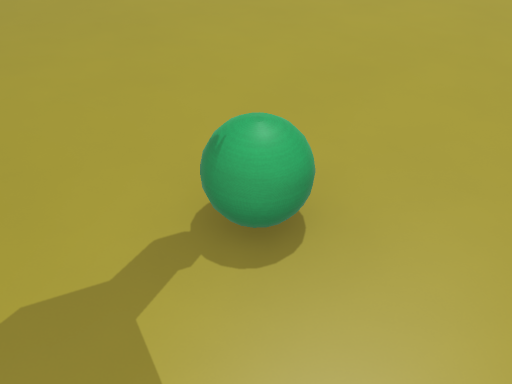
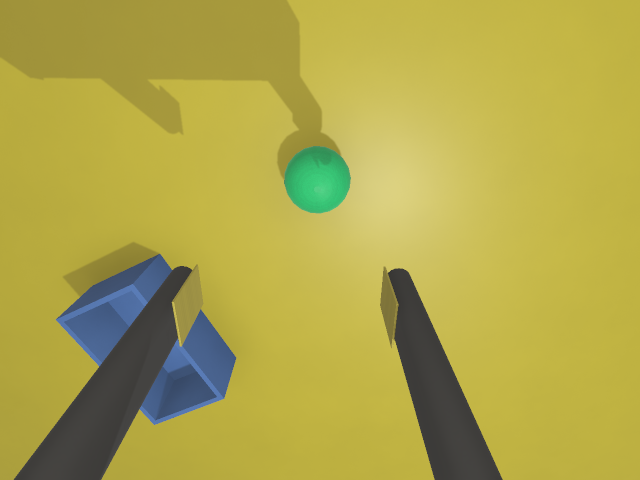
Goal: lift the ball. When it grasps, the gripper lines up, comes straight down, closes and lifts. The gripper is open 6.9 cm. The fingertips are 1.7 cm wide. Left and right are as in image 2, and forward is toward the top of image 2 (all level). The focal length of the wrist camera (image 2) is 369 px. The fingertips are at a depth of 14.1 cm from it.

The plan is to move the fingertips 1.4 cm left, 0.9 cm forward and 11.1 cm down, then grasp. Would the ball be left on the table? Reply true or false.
true

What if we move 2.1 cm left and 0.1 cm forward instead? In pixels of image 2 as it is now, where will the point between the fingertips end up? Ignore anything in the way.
[235, 282]

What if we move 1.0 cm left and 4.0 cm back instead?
[272, 366]
